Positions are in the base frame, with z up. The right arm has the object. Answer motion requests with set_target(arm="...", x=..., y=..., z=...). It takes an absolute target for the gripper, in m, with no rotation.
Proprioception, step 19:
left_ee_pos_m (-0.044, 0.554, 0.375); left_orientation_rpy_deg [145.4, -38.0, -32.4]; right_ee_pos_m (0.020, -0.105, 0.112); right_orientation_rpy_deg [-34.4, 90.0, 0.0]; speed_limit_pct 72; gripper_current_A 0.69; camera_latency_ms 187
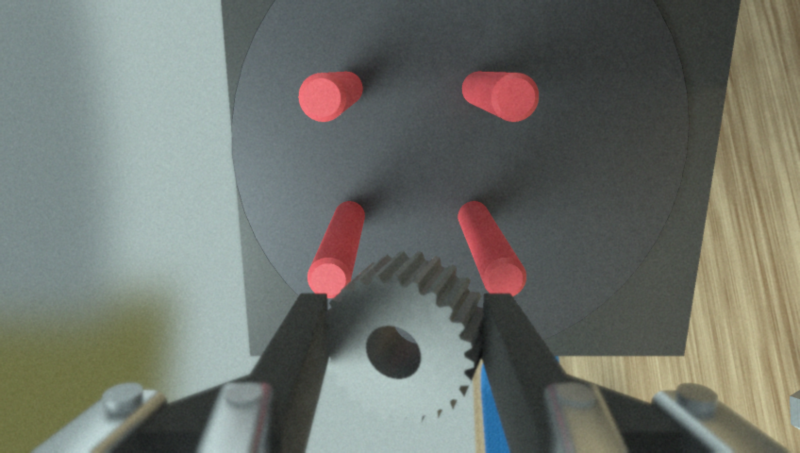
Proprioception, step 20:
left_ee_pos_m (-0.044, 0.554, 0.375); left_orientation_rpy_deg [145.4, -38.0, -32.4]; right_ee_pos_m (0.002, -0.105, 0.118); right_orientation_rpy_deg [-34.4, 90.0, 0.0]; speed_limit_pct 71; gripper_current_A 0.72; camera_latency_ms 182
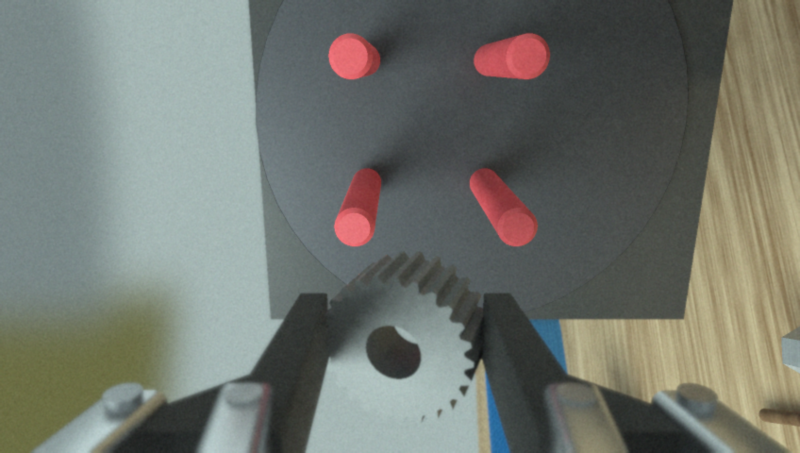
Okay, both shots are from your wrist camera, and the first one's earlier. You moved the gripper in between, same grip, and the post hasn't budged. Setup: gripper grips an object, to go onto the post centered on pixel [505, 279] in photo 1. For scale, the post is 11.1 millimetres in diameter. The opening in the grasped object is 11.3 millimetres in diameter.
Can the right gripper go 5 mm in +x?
set_target(arm="right", x=0.007, y=-0.105, z=0.118)
